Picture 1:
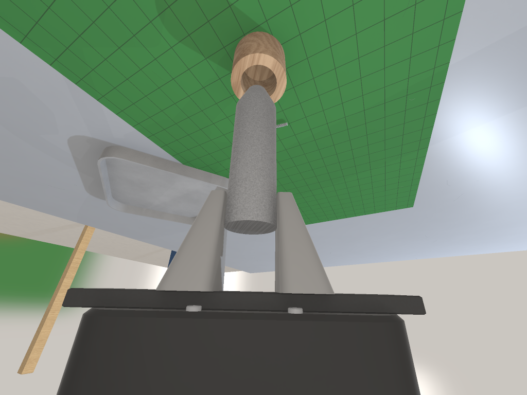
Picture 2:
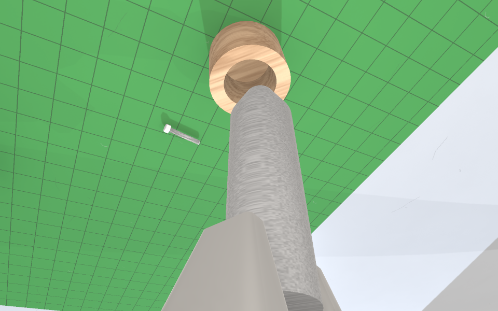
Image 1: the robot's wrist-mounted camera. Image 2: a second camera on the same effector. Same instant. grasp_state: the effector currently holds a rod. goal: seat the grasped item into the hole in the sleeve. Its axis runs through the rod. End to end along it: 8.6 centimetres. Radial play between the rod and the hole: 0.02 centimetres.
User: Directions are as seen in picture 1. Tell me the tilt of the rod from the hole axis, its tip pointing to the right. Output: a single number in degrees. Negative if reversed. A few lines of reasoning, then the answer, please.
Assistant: Tip at [256, 93]
50 mm back along its center line: [253, 161]
If it were straight, that would be at [254, 156]
The difference has a component of 0.4 px to the left
At about 1.95 px/mm, that's 0.4 / 1.95 = 0.2 mm
Its rear end leans asin(0.2 / 50) = 0° that way
So: 0

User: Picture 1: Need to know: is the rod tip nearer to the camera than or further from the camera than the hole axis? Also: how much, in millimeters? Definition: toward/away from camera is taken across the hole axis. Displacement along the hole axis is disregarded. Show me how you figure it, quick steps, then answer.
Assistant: Picture 1: tip at [256, 93], hole at [258, 83]
Picture 2: tip at [259, 97], hole at [250, 84]
Let g be the gap along the axis, d the offset away from picture 1's camera, and s the offset to the right in picture 1
s ≈ -1.0 mm
In picture 1 it looks 5.5 mm out along the axis: 0.53 g + 0.85 d = 5.5
In picture 2 it looks 2.8 mm across the axis (right is positive): -0.92 d + 0.4 s = 2.8
Solving: g = 16.0 mm, d = -3.5 mm
So: nearer, 3.5 mm

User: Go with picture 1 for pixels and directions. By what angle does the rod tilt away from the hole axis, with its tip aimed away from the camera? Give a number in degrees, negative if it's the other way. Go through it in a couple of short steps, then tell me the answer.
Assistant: If it were straight, the rod would be seen about 34° from end-on
It's seen about 40° from end-on
Its rear end leans 40 - 34 = 6° further from the camera, so its tip points nearer to the camera
So: -6

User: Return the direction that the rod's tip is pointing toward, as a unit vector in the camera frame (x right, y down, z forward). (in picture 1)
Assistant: [0.02, -0.91, 0.41]

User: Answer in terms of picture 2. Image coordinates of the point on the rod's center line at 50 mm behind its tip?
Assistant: [265, 191]

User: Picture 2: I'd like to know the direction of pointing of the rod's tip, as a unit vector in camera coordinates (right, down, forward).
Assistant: [-0.01, -0.71, 0.71]

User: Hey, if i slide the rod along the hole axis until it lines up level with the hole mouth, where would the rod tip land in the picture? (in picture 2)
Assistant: [255, 78]

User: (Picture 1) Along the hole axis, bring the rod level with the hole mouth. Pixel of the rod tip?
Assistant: [257, 78]

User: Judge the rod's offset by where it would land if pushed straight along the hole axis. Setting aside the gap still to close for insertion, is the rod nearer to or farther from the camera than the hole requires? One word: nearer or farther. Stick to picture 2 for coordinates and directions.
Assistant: nearer

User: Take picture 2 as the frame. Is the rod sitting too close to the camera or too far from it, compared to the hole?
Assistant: Too close
